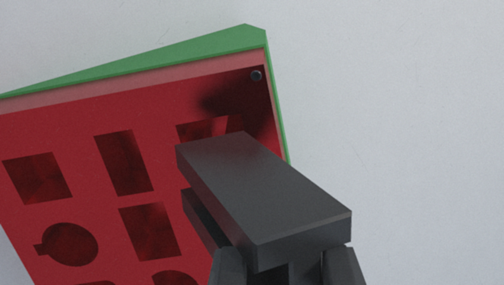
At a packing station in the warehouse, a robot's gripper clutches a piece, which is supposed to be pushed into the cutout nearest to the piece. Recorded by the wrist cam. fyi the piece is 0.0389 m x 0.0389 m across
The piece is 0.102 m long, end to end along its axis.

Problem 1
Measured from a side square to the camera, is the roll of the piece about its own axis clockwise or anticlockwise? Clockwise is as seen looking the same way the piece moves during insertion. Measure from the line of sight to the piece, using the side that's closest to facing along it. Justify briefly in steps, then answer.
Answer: Across its tip, its midline runs from (180, 177) to (243, 162)
Square to the camera, that would run from (187, 192) to (237, 147)
So it's rolled about 32° clockwise
So: clockwise

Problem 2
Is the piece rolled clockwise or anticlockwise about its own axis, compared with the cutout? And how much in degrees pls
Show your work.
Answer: Across its tip, its midline runs from (180, 177) to (243, 162)
Matched to the cutout, that would run from (181, 182) to (242, 158)
So it's rolled about 9° clockwise
So: 9° clockwise

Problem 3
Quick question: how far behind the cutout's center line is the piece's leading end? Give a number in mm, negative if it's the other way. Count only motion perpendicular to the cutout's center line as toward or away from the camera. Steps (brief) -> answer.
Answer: Tip at (212, 169), cutout at (215, 148)
Gap along the axis ≈ 26.6 mm
Pushed straight in, it lands at (217, 147)
Its miss has a component of 1.2 px toward the viewer
Scale that way ≈ 1.46 px/mm
Offset = 1.2 / 1.46 = 0.8 mm
So: -0.8

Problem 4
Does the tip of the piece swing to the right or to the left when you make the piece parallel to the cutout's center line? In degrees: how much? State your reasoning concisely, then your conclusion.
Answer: Tip at (212, 169)
50 mm back along its center line: (248, 209)
If it were straight, that would be at (201, 225)
The difference has a component of 43.3 px to the right
At about 2.22 px/mm, that's 43.3 / 2.22 = 19.5 mm
Its tail end leans asin(19.5 / 50) = 23° that way, so its tip points to the left
So: 23° right

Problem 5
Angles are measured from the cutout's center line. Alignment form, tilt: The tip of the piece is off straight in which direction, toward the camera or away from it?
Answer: The tip is off straight by 12° away from the camera.

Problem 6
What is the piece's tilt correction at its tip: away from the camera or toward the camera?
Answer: The tip needs 12° toward the camera.
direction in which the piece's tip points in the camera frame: [-0.40, -0.31, 0.86]
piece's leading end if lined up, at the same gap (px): (210, 170)
